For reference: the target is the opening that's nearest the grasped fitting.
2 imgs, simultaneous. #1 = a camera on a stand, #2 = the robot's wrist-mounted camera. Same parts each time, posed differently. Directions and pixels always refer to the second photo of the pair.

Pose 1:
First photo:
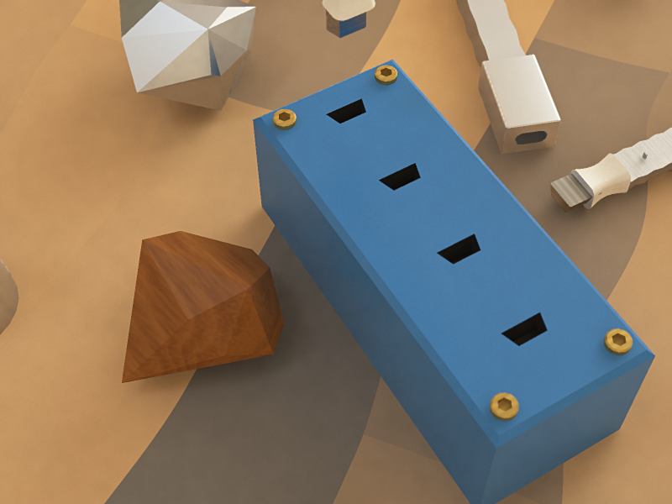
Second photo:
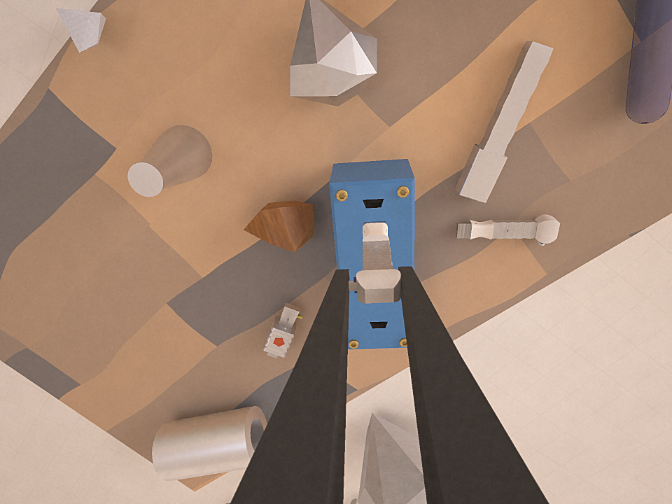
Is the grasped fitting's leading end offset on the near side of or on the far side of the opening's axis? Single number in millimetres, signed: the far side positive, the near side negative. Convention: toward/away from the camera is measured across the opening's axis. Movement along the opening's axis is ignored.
-0.2
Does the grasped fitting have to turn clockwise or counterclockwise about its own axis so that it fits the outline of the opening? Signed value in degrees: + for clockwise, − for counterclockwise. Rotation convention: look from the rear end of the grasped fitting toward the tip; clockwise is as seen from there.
0
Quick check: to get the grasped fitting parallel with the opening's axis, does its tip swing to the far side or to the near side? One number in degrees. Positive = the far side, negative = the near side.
0

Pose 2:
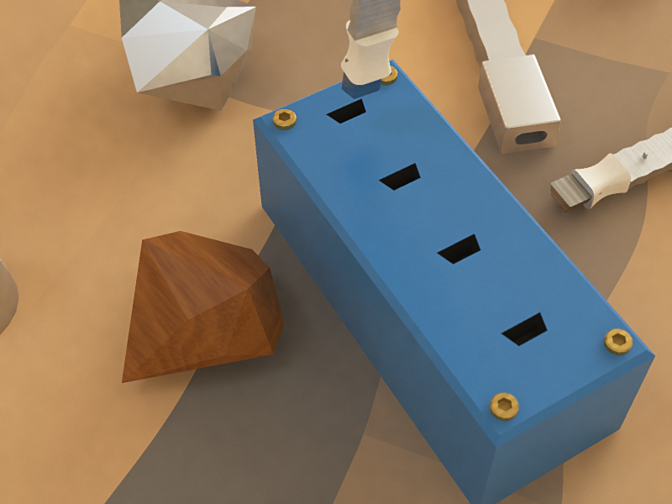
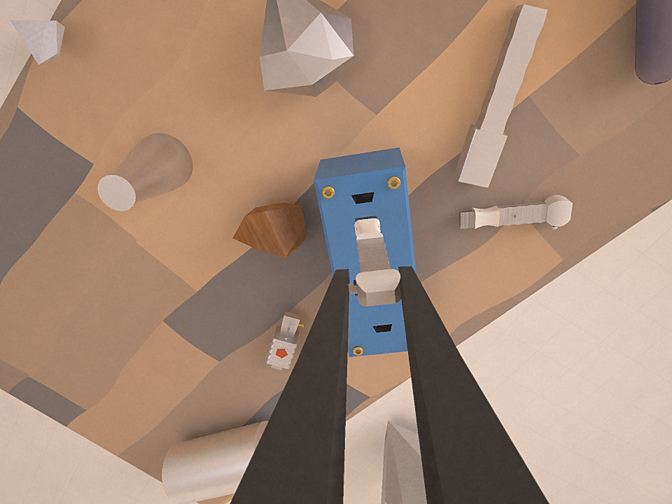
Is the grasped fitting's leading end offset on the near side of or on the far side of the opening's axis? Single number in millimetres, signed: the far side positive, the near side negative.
5.3
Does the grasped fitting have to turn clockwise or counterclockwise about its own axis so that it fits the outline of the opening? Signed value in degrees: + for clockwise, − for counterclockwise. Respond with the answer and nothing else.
-3
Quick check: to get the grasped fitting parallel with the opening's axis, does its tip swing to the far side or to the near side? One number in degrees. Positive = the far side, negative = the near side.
3
